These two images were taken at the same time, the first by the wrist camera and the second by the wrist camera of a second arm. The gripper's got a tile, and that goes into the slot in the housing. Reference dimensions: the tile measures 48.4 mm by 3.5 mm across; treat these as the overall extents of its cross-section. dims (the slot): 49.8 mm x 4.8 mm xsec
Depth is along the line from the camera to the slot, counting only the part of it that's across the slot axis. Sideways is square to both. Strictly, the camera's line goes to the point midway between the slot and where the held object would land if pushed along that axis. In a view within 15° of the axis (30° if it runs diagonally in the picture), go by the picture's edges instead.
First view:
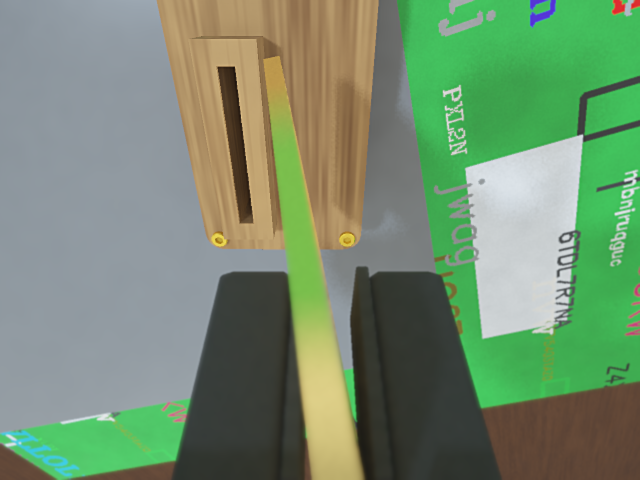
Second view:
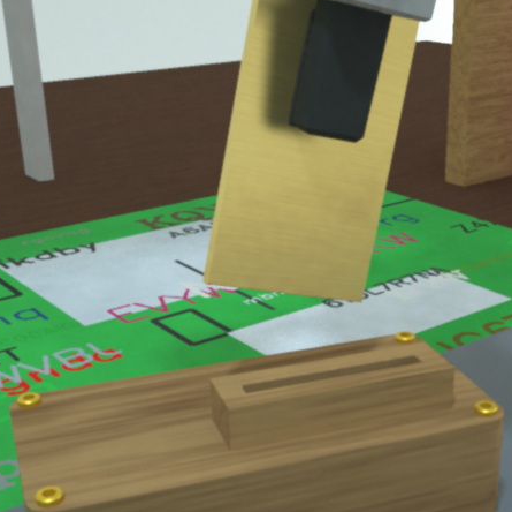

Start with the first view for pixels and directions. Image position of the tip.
(293, 152)
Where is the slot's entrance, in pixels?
(237, 154)
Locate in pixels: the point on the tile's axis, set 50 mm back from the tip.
(323, 326)
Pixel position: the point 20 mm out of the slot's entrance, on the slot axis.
(222, 180)
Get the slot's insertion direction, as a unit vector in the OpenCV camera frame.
[0.00, -0.55, 0.84]
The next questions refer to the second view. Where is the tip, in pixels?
(285, 292)
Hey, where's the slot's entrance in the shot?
(333, 373)
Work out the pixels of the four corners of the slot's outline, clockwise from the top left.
(240, 385), (414, 354), (421, 361), (246, 392)
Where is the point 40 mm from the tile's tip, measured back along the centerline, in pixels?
(314, 145)
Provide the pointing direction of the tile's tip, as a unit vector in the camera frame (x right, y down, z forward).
[-0.20, 0.97, 0.17]
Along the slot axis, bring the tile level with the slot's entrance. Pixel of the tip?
(287, 349)
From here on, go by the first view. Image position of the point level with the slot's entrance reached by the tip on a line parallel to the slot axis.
(296, 133)
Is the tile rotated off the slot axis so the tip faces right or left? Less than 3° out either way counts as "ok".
left
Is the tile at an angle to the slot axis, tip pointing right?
no
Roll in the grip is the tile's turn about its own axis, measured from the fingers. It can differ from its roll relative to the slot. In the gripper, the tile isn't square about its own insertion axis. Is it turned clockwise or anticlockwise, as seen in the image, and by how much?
anticlockwise, 7.5°
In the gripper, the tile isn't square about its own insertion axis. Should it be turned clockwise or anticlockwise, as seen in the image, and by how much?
clockwise, 7.5°
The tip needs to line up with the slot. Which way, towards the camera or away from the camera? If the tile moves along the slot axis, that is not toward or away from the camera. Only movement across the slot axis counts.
away
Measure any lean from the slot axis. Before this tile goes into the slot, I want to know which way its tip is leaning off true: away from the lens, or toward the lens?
Toward the lens
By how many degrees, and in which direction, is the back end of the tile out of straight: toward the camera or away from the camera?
10.7°, away from the camera
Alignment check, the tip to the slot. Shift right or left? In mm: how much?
left, 13.9 mm
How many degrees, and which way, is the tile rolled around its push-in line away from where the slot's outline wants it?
8.7° counterclockwise.
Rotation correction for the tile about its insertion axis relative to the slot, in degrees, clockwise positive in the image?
+8.7
